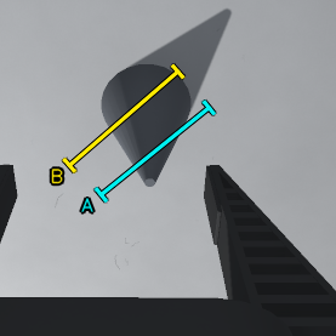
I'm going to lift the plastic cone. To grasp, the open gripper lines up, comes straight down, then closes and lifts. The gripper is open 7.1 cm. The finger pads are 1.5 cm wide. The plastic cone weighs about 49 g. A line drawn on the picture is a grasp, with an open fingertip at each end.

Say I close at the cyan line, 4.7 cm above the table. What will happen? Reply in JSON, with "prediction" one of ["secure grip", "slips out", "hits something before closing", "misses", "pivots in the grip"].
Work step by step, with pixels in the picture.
Open fingertips: [101, 194] and [208, 107]
Way in: clear.
The fingers overlap it by 2.5 cm from their tips.
Width at the pads: 2.0 cm
Once gripped, the pads press on it about 20° from head-on.
Weight: about 49 g
Center of mass: [146, 122], 0.2 cm horizontally from the middle of where it's gripped
The pads can hold that.
Answer: {"prediction": "secure grip"}
